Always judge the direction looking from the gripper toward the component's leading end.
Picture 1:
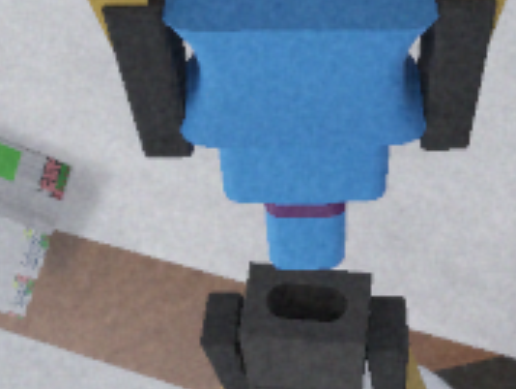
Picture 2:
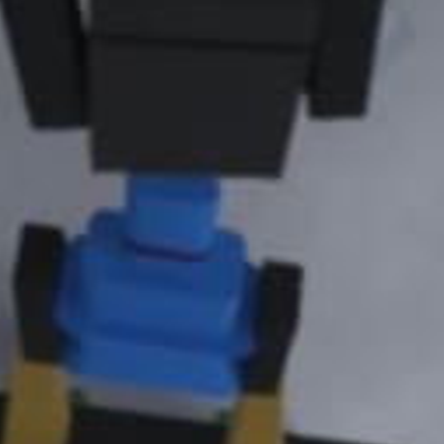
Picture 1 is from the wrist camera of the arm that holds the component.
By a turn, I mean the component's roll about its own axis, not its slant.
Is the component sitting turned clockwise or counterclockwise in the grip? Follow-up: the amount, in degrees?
0°
